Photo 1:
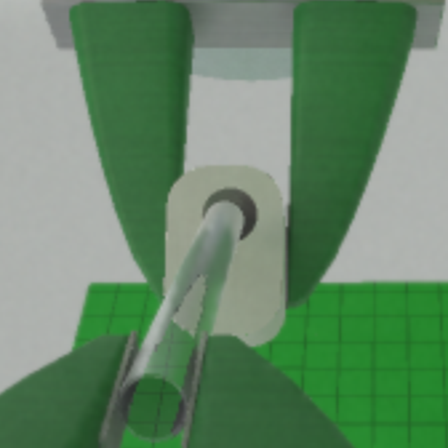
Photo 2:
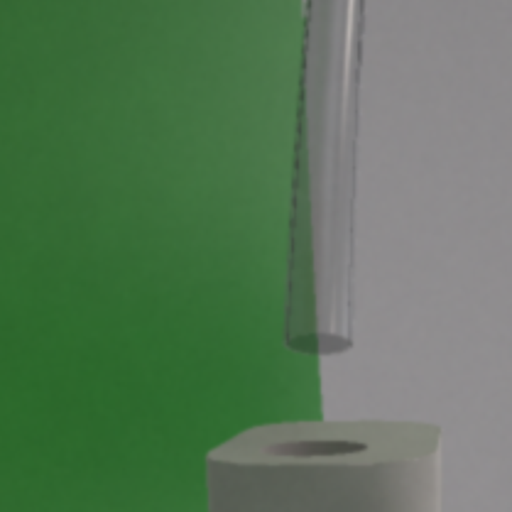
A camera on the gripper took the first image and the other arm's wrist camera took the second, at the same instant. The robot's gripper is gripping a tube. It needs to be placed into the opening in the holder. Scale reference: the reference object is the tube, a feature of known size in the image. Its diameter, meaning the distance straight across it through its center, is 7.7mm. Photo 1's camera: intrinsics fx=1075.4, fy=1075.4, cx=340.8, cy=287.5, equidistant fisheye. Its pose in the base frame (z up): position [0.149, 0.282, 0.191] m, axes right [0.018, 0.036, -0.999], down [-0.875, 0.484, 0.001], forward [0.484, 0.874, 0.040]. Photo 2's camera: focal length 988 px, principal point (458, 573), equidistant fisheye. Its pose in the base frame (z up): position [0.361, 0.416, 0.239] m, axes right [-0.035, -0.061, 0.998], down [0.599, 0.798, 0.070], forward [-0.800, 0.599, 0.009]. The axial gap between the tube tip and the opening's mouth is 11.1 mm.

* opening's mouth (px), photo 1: (229, 215)
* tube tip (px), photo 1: (224, 220)
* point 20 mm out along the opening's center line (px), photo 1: (221, 194)
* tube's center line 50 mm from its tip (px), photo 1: (201, 281)
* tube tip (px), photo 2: (317, 344)
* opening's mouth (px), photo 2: (313, 448)
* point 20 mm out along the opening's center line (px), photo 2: (311, 261)
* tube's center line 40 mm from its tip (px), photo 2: (332, 48)
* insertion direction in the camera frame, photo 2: [0.00, 0.96, 0.27]
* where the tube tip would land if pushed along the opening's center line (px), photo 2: (319, 443)
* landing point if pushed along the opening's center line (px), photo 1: (228, 230)
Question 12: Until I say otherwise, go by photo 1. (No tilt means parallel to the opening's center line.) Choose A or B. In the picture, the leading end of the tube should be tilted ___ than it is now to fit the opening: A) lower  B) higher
A
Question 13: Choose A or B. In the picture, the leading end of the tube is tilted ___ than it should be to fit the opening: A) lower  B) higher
B
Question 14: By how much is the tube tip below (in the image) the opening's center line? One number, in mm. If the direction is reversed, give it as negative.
3.3
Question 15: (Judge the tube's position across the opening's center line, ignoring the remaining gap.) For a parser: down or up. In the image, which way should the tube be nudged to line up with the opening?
up
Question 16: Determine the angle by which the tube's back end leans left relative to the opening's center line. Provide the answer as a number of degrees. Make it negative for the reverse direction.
-1
